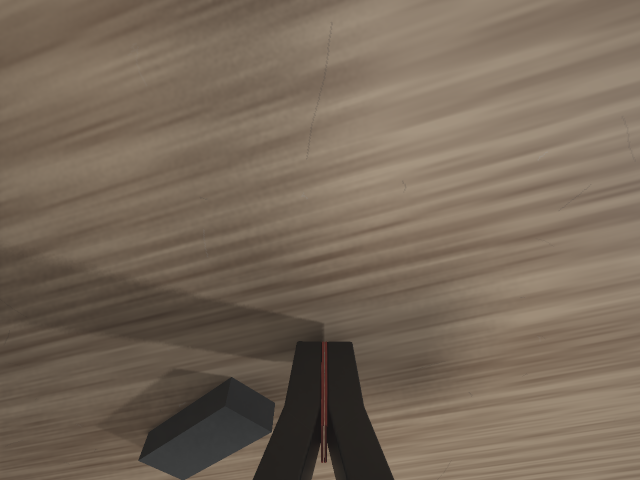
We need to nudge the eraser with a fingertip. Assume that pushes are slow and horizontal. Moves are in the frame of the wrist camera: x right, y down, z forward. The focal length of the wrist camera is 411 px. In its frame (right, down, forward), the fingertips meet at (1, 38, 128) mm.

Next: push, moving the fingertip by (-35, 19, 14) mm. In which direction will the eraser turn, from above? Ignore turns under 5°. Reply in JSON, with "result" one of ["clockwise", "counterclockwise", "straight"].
{"result": "counterclockwise"}
